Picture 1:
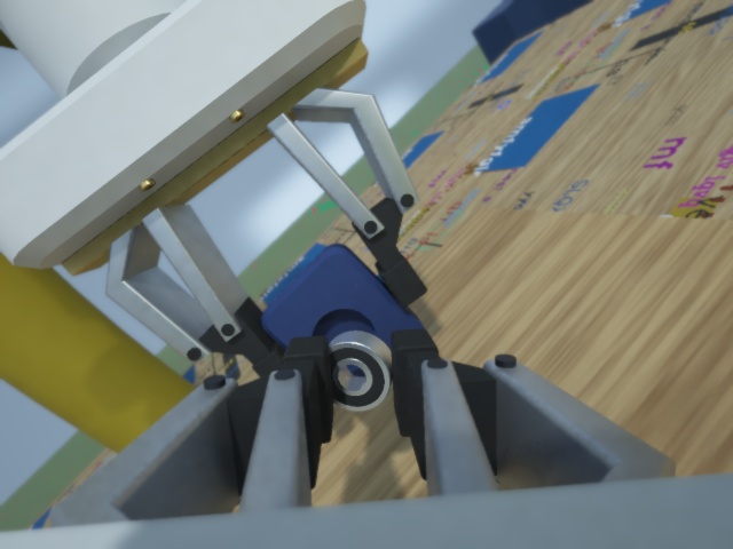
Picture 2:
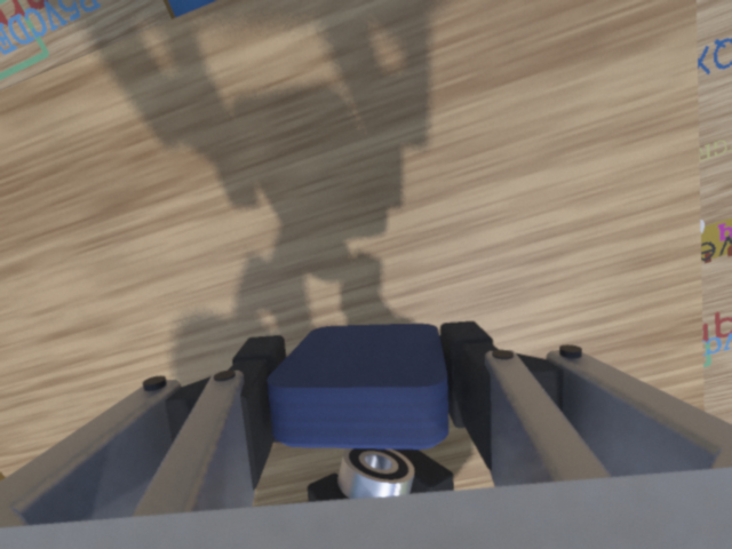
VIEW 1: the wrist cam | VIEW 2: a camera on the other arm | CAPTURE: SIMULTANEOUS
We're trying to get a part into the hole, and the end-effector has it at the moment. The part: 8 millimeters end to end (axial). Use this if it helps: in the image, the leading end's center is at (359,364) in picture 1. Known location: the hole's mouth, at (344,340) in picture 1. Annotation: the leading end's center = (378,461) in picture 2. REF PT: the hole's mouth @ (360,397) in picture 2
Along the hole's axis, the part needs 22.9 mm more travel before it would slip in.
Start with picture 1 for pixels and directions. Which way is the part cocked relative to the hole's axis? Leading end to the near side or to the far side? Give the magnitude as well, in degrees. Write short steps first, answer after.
Leading end at (359,364)
10 mm back along its center line: (350,380)
If it were straight, that would be at (360,378)
The difference has a component of 2.9 px to the far side
At about 3.22 px/mm, that's 2.9 / 3.22 = 0.9 mm
Its back end leans asin(0.9 / 10) = 5° that way, so its leading end points to the near side
Final answer: 5 degrees to the near side

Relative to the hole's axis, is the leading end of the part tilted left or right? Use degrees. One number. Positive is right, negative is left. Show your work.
Leading end at (359,364)
10 mm back along its center line: (350,380)
If it were straight, that would be at (360,378)
The difference has a component of 9.4 px left
At about 3.45 px/mm, that's 9.4 / 3.45 = 2.7 mm
Its back end leans asin(2.7 / 10) = 16° that way, so its leading end points right
Final answer: 16

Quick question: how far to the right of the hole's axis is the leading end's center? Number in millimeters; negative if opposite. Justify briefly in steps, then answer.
Leading end at (359,364), hole at (344,340)
Gap along the axis ≈ 22.9 mm
Pushed straight in, it lands at (358,339)
Its miss has a component of 13.5 px right
Scale that way ≈ 2.7 px/mm
Offset = 13.5 / 2.7 = 5.0 mm
Final answer: 5.0
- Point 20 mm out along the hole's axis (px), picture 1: (343,361)
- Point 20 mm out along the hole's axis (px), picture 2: (365,459)
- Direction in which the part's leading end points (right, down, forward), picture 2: [0.21, -0.98, -0.04]
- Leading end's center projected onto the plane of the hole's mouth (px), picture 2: (374,392)

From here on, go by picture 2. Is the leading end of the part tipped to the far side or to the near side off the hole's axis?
Far side

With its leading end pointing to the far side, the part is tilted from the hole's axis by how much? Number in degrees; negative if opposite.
5

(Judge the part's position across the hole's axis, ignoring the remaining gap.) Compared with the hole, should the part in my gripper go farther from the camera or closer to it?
It should go closer to the camera.
